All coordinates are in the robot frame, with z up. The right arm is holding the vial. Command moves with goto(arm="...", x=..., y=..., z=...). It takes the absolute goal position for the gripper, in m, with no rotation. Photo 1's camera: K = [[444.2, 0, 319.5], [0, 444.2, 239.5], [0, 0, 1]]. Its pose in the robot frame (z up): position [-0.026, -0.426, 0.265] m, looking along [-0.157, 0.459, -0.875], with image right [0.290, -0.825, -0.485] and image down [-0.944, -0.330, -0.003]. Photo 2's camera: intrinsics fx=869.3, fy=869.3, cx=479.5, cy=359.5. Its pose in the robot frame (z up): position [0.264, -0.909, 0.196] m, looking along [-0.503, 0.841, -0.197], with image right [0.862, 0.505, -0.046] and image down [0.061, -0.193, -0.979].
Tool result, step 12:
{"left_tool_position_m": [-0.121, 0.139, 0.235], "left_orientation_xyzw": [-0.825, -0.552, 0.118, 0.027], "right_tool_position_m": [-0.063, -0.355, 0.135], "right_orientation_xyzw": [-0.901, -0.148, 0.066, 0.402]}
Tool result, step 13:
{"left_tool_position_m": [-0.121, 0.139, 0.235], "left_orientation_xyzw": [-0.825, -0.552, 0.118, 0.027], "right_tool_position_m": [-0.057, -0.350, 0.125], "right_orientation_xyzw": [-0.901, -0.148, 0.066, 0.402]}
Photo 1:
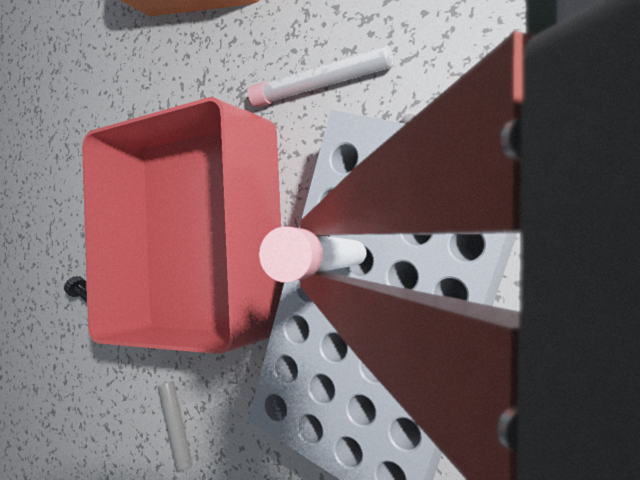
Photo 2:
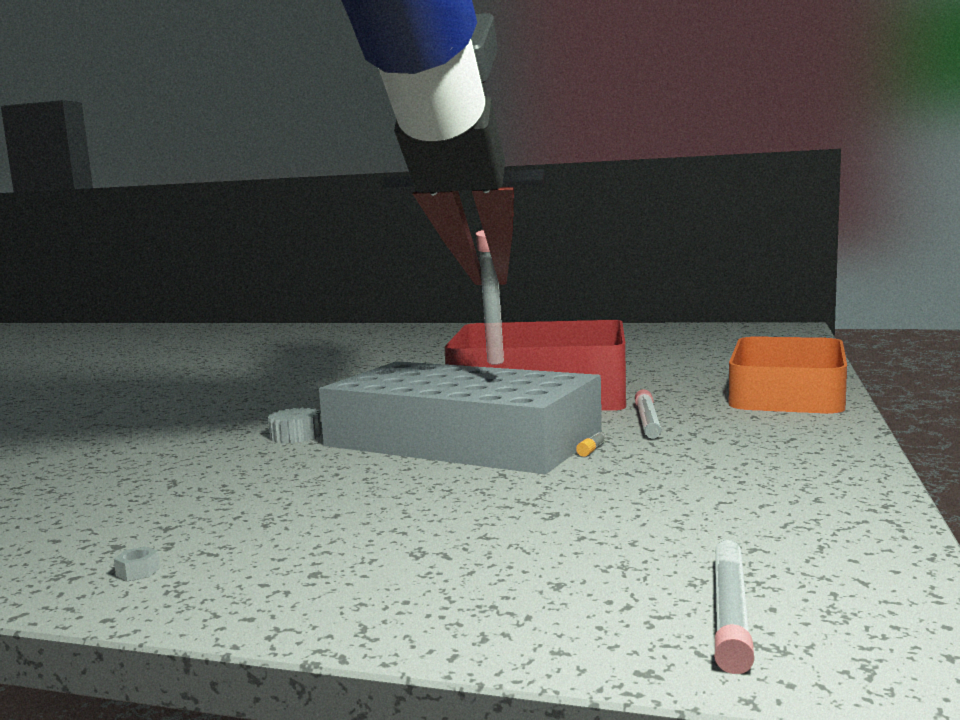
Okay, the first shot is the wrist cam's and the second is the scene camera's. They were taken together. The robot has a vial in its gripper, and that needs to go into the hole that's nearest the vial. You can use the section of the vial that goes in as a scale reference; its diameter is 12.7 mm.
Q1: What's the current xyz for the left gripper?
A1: [-0.121, 0.139, 0.235]
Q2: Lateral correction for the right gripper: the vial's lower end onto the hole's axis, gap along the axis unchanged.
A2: goto(arm="right", x=-0.063, y=-0.348, z=0.125)
